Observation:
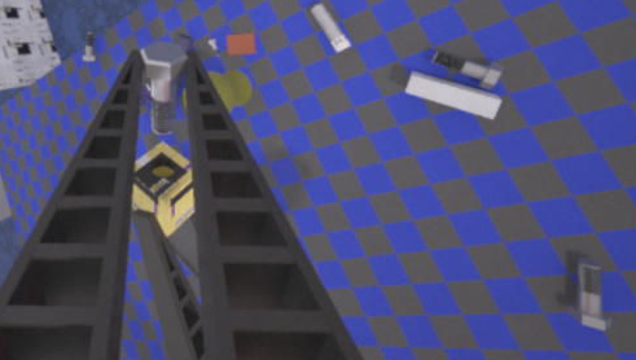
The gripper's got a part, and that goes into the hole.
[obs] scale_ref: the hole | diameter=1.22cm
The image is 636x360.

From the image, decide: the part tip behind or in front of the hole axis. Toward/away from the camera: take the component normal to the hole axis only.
behind
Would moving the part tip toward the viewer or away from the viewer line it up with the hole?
toward
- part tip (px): [163, 127]
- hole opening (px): [163, 167]
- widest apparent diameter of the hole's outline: 25 px
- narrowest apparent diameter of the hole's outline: 19 px
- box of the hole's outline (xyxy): [151, 157, 175, 176]
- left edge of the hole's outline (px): [151, 166]
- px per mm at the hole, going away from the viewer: 1.6
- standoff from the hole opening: 17 mm
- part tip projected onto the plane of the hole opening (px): [163, 151]
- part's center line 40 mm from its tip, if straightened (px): [163, 59]
